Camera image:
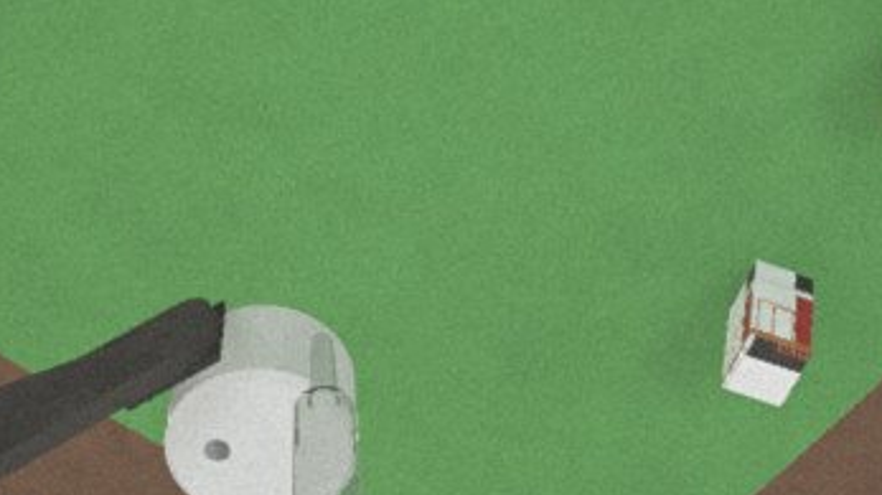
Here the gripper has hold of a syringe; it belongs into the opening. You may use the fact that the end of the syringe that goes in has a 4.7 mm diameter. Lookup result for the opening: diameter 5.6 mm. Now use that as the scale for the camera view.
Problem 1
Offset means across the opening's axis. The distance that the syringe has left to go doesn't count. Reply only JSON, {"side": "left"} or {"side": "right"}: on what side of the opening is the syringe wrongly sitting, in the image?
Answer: {"side": "right"}
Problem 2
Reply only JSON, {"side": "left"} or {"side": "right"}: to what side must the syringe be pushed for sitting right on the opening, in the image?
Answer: {"side": "left"}
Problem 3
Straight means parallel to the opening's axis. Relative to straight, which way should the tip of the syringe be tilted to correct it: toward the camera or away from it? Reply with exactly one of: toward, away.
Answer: toward
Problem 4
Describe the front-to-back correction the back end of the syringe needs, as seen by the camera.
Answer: Leaning away from the camera
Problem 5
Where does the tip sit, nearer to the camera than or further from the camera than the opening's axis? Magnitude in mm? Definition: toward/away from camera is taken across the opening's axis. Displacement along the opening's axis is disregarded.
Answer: Nearer, 43.2 mm
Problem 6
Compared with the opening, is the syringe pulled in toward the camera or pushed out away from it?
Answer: Pulled in
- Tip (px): (321, 342)
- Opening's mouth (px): (217, 450)
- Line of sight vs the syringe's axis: 25°
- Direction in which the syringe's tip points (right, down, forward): [-0.06, -0.33, 0.94]
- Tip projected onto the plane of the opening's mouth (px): (320, 269)
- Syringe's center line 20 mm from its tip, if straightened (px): (323, 413)
